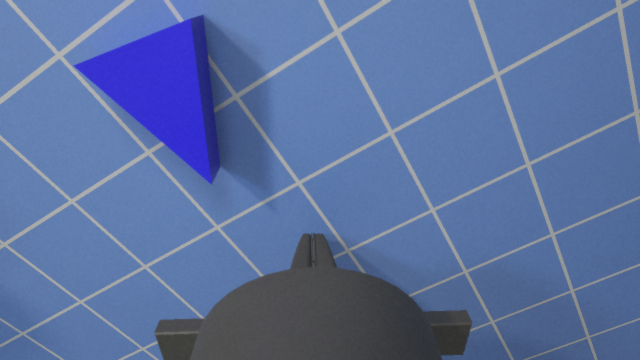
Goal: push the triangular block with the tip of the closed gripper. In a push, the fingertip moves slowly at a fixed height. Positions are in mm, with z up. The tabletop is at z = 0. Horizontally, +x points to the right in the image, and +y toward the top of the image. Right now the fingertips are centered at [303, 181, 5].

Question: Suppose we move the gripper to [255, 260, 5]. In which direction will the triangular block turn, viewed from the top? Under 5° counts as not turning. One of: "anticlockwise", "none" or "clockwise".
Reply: none
